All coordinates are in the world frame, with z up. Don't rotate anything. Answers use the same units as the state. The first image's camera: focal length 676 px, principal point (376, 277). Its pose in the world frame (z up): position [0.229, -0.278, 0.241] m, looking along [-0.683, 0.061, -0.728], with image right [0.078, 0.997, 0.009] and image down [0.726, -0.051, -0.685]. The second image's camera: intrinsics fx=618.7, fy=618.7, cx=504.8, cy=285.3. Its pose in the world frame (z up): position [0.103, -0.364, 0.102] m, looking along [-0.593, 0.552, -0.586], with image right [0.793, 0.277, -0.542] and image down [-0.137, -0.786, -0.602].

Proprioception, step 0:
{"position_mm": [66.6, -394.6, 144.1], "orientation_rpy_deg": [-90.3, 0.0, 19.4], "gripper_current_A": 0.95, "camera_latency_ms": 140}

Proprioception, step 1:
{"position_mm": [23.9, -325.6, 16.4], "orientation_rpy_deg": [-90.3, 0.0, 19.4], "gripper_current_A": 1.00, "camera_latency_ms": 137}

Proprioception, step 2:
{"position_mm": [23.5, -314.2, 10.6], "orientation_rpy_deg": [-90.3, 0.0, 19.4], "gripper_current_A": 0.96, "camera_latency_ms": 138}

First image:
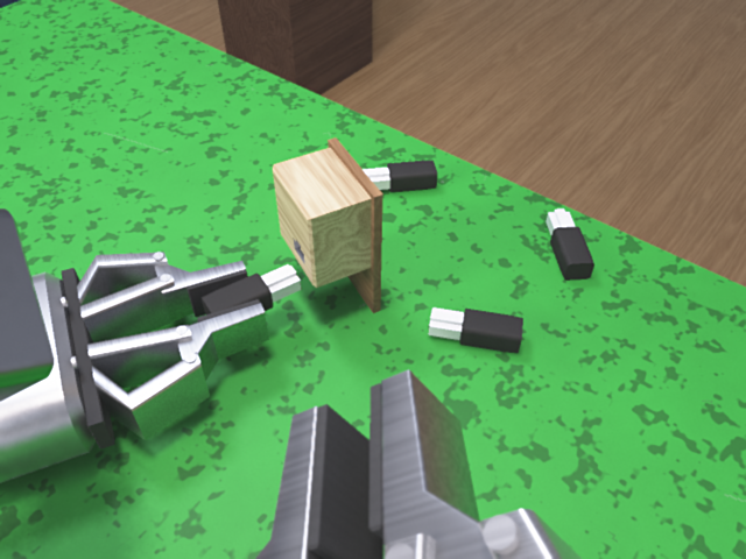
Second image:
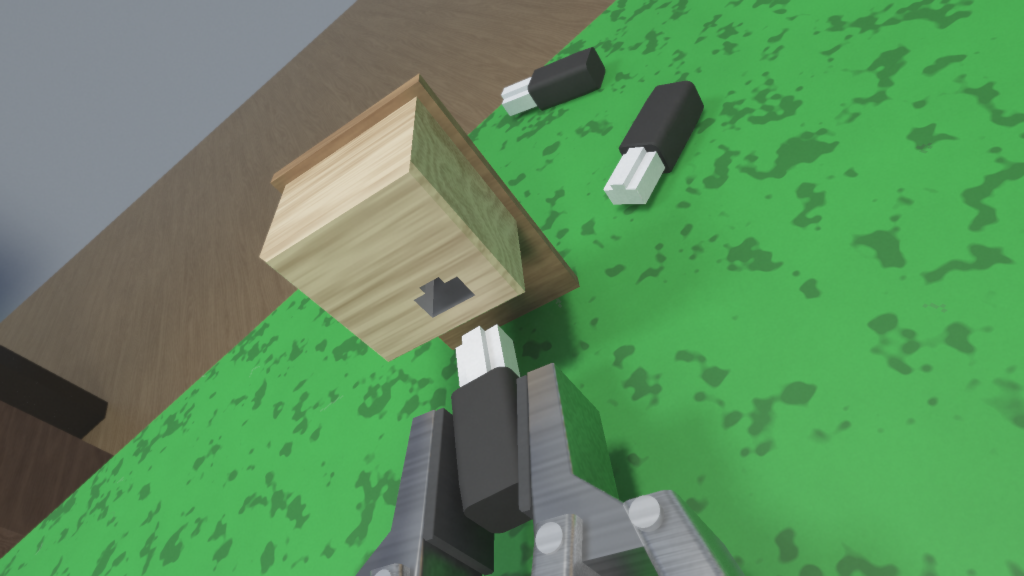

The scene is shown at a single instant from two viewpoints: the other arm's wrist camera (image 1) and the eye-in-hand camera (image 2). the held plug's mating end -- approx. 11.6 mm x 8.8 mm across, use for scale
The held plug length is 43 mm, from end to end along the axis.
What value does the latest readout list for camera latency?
138 ms
